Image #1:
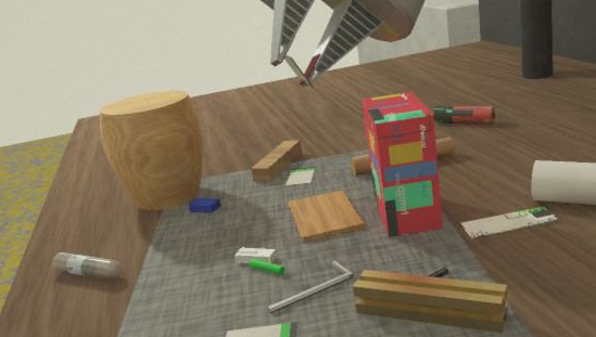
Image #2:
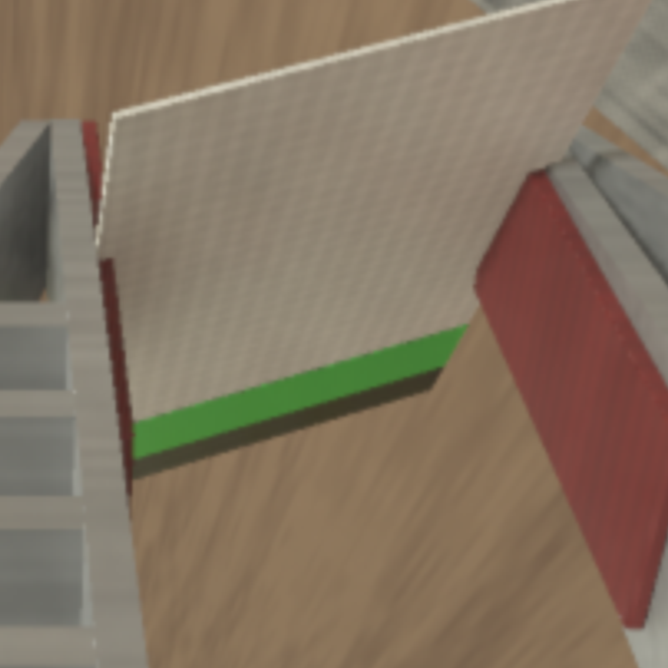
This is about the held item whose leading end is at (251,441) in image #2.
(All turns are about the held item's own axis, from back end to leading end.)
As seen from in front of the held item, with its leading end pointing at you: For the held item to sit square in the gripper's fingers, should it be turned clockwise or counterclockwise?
Counterclockwise

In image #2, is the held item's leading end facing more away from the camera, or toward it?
Away
